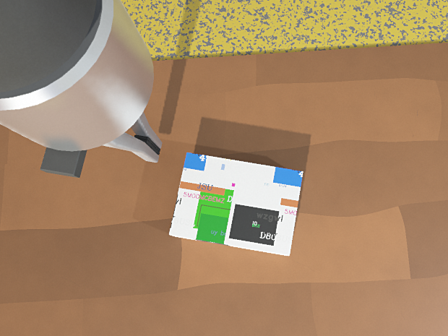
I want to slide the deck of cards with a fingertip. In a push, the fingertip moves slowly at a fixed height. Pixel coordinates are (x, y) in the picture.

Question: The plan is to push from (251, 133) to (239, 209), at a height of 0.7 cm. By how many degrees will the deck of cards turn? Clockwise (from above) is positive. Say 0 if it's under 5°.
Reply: 0
